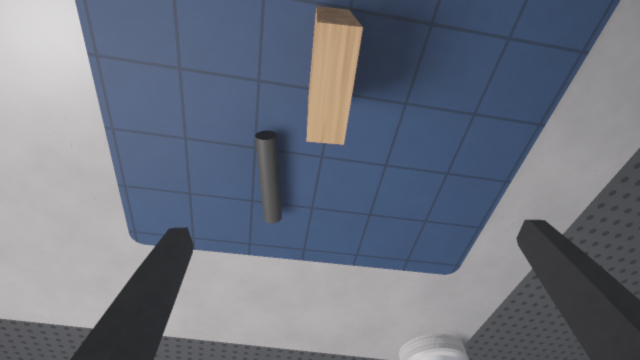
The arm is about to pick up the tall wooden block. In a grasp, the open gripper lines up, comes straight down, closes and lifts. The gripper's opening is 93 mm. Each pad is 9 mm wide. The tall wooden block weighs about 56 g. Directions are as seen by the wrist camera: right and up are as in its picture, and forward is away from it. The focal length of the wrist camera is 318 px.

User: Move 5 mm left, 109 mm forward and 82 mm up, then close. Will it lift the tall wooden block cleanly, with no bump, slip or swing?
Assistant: Yes.

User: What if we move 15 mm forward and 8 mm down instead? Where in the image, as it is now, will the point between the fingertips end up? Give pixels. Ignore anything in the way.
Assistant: (350, 248)

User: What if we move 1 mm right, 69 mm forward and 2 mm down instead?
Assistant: (342, 213)

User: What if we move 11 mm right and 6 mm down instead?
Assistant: (393, 254)

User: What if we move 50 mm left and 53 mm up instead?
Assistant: (177, 43)

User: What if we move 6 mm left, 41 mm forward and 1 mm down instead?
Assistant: (329, 219)

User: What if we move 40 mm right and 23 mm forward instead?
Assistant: (461, 221)

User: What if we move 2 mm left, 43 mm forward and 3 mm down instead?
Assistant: (338, 223)
